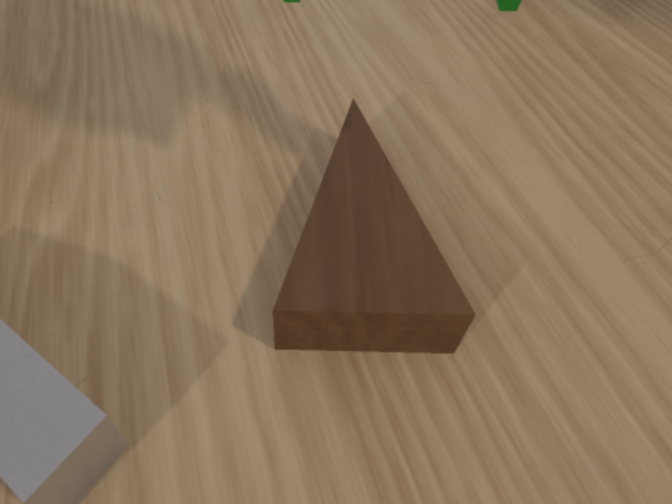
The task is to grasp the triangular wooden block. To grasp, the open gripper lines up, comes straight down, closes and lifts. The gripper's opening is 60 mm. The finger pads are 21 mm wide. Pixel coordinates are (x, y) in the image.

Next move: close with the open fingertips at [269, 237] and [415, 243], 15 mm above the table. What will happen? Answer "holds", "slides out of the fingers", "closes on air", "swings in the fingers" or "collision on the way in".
collision on the way in
